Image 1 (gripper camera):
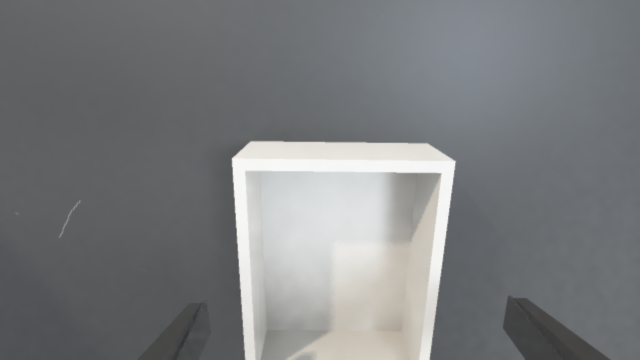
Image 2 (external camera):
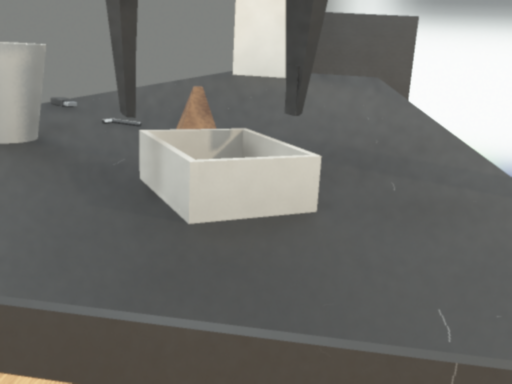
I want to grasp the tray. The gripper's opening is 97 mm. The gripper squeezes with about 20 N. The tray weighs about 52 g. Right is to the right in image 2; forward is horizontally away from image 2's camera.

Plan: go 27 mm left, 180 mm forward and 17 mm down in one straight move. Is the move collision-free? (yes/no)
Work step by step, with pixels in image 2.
Path of the gripper's tip: [216, 115] to [200, 108]
Height above the table: 47 mm to 30 mm
Nothing is in the way.
Answer: yes
